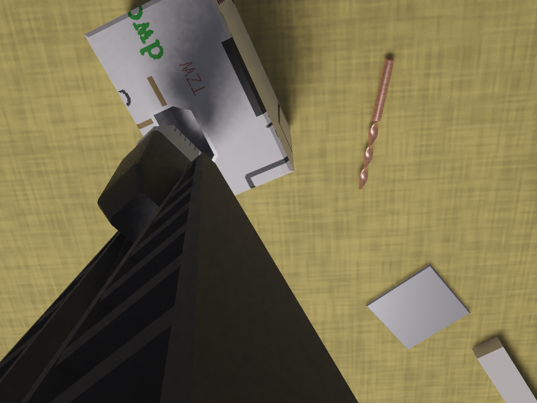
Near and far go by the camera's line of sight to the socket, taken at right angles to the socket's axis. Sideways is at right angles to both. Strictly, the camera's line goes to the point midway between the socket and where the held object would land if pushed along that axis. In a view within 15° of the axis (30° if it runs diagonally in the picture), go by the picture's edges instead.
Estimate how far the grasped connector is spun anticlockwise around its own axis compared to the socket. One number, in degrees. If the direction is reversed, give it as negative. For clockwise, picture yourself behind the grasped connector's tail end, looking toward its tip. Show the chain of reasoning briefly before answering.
Across its tip, its midline runs from (151, 128) to (207, 181)
Matched to the socket, that would run from (161, 122) to (197, 187)
So it's rolled about 18° anticlockwise
Final answer: 18

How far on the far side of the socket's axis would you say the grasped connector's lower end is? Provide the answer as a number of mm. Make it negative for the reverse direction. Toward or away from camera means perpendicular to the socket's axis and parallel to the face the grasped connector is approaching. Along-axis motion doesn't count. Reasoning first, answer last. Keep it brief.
Tip at (180, 155), socket at (187, 140)
Gap along the axis ≈ 14.1 mm
Pushed straight in, it lands at (187, 139)
Its miss has a component of 0.7 px nearer to the camera
Scale that way ≈ 3.07 px/mm
Offset = 0.7 / 3.07 = 0.2 mm
Final answer: -0.2

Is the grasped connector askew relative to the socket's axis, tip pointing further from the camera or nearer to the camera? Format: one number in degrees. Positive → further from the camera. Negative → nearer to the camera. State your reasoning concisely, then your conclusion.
Tip at (180, 155)
20 mm back along its center line: (172, 181)
If it were straight, that would be at (165, 184)
The difference has a component of 5.0 px nearer to the camera
At about 3.7 px/mm, that's 5.0 / 3.7 = 1.4 mm
Its tail end leans asin(1.4 / 20) = 4° that way, so its tip points further from the camera
Final answer: 4

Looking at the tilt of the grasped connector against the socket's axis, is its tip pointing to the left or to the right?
Left
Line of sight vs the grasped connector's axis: 19°
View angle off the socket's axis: 21°
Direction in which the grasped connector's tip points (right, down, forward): [-0.07, -0.40, 0.91]
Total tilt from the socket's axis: 5°
